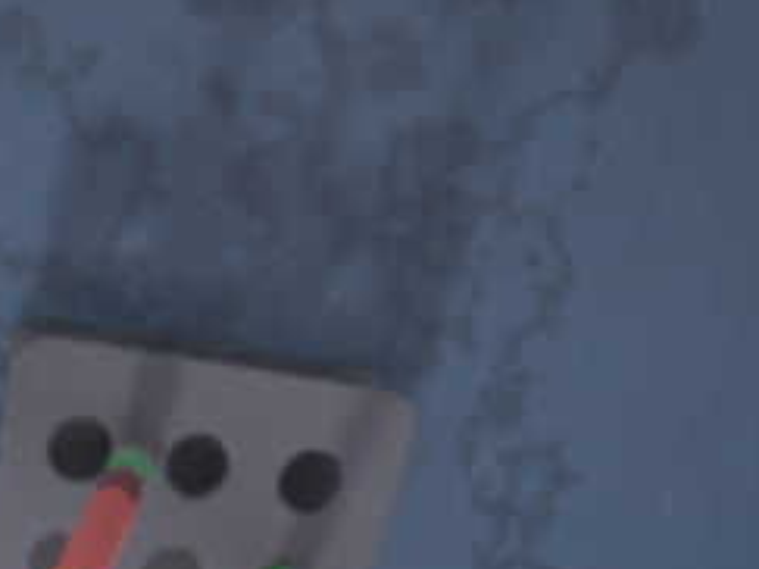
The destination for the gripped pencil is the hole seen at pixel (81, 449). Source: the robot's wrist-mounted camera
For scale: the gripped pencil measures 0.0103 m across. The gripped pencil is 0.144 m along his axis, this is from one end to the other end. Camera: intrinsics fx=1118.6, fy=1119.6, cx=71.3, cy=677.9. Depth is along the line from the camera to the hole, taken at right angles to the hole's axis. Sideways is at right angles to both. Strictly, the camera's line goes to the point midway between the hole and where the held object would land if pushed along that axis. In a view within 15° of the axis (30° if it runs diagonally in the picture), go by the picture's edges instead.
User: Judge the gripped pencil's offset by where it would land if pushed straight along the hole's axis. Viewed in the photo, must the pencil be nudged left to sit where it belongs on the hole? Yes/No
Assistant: Yes
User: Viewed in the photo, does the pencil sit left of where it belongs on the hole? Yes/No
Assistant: No
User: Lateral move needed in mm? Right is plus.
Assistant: -13 mm
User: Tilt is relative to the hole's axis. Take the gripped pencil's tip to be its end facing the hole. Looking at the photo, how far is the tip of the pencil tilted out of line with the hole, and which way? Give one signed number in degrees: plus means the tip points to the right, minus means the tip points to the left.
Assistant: 21°
